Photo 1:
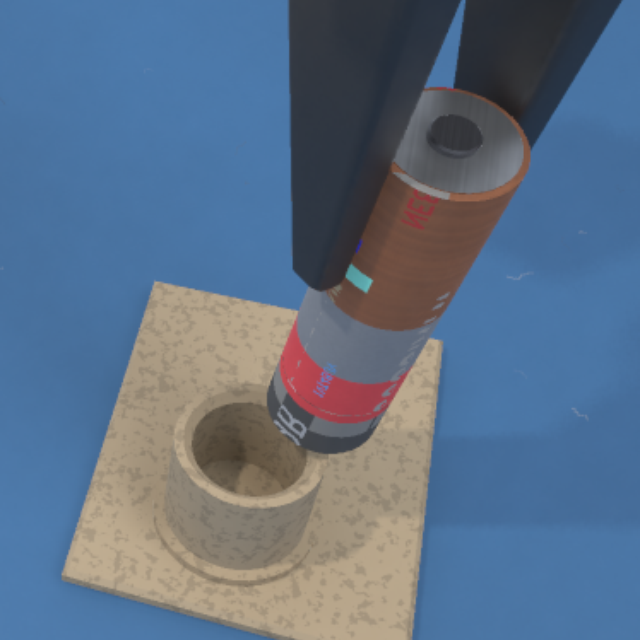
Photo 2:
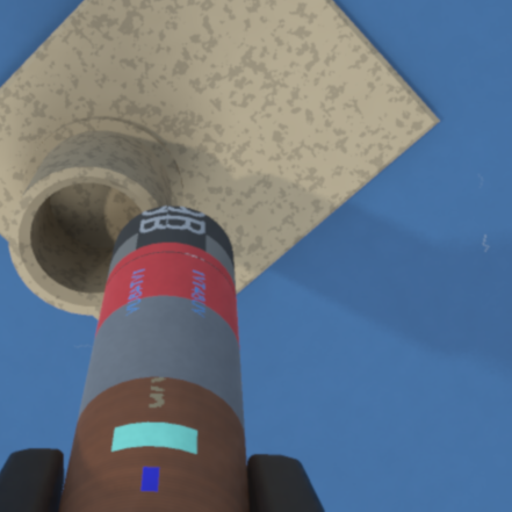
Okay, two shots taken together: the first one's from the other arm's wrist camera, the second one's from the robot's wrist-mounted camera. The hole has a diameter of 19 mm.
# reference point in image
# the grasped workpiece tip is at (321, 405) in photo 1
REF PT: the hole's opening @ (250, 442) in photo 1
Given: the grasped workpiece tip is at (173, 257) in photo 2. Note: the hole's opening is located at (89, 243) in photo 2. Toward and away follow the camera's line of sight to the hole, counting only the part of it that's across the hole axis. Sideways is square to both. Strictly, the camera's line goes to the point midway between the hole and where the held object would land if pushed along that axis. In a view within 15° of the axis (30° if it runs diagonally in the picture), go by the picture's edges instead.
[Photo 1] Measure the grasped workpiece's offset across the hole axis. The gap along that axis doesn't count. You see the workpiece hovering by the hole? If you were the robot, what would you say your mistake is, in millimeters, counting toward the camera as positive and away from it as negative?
-9.2 mm
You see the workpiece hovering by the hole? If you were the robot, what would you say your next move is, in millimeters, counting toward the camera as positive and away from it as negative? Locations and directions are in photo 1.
+9.2 mm
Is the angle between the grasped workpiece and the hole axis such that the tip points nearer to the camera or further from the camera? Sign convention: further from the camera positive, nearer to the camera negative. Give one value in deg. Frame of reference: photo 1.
6
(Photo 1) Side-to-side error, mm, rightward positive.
9.4 mm
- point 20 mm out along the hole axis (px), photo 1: (268, 368)
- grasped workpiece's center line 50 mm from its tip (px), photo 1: (413, 218)
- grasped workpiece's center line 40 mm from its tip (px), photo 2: (158, 464)
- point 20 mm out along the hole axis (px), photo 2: (70, 306)
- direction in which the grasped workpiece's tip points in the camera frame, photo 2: [0.03, -0.44, 0.90]
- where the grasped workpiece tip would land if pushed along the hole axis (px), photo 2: (173, 249)
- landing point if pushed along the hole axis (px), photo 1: (318, 416)
